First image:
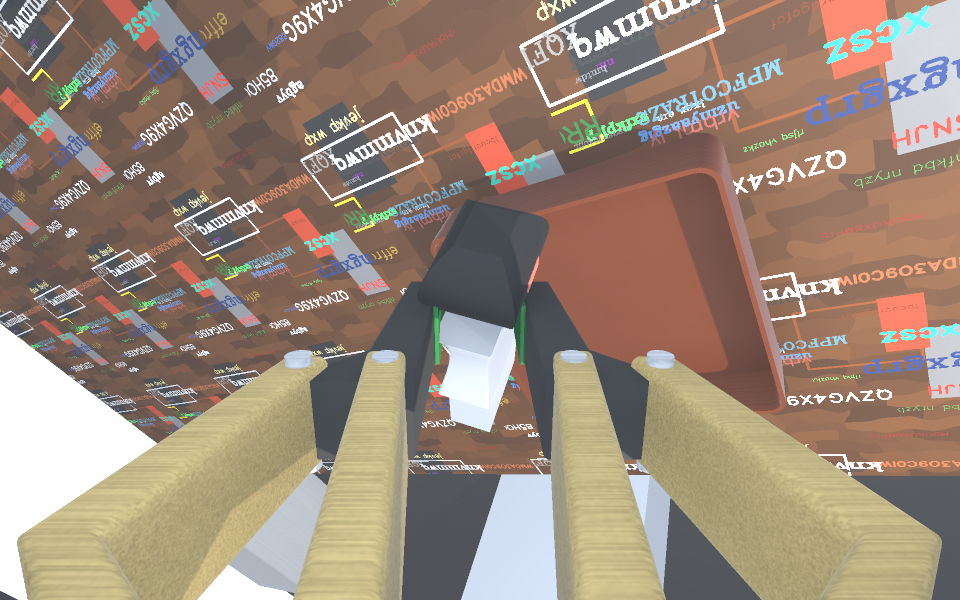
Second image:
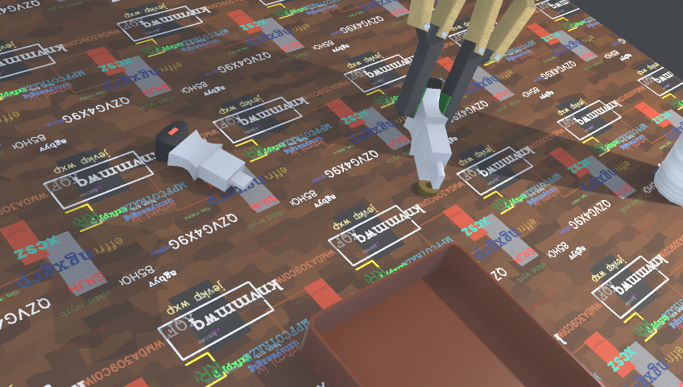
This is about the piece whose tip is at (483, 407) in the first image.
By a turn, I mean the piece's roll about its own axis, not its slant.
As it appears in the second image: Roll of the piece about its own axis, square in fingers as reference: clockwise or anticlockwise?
Anticlockwise
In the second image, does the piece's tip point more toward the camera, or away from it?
Toward
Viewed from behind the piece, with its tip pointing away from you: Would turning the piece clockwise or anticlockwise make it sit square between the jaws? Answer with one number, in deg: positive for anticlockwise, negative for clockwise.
18.6
